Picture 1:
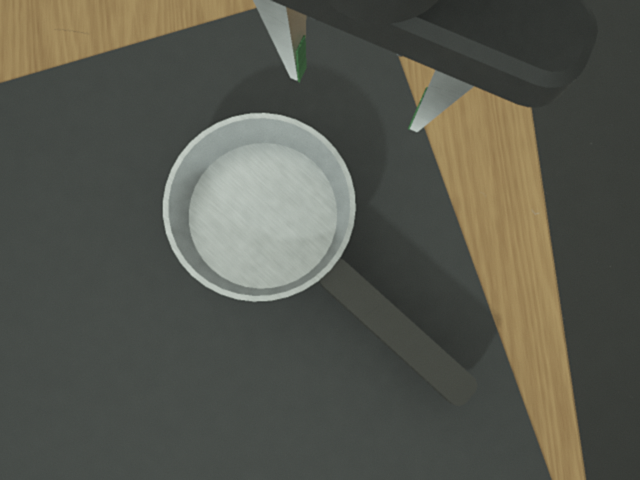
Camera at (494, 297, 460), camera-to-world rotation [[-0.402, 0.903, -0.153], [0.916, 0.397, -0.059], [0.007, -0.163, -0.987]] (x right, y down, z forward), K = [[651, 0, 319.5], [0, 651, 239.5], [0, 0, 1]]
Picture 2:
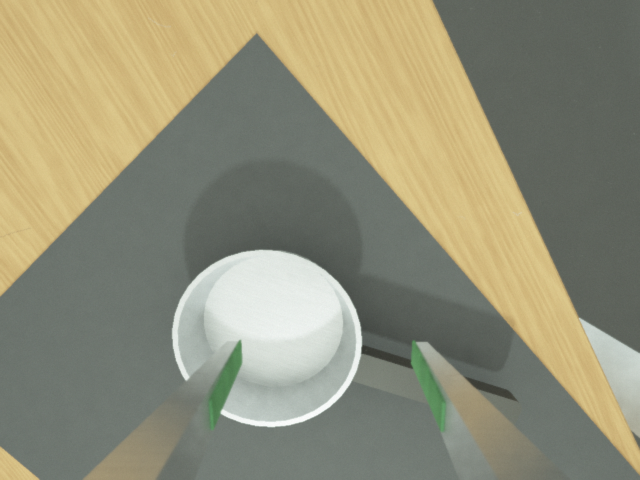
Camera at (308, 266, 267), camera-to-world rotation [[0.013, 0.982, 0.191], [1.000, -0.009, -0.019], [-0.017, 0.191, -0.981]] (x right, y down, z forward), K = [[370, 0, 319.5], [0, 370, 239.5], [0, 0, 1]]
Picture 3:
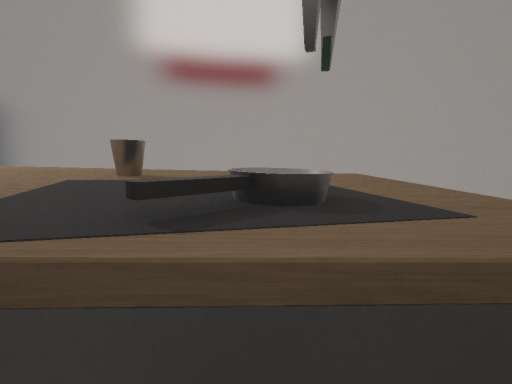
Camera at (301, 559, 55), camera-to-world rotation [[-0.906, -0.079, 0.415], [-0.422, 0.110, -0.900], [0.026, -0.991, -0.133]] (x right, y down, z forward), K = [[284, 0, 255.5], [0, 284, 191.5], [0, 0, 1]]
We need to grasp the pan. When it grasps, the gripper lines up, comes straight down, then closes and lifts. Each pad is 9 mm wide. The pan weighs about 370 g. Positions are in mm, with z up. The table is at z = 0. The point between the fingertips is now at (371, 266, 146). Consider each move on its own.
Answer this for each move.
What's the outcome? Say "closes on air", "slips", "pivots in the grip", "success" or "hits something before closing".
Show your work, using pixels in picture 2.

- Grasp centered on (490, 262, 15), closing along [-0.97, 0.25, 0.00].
Open fingertips: (313, 445) and (332, 377)
Their height above the table: 15 mm
Way in: a finger hits the pan at (339, 394).
Answer: hits something before closing

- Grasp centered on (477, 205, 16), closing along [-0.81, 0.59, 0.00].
Open fingertips: (226, 425) and (269, 367)
Their height above the table: 16 mm
Way in: clear.
The fingers overlap it by 19 mm from their tips.
Width at the pads: 10 mm
Once gripped, the pads press on it about 20° from head-on.
Weight: about 370 g
Center of mass: (286, 332), 62 mm horizontally from the middle of where it's gripped
That's more twist than the pads can resist.
Answer: pivots in the grip
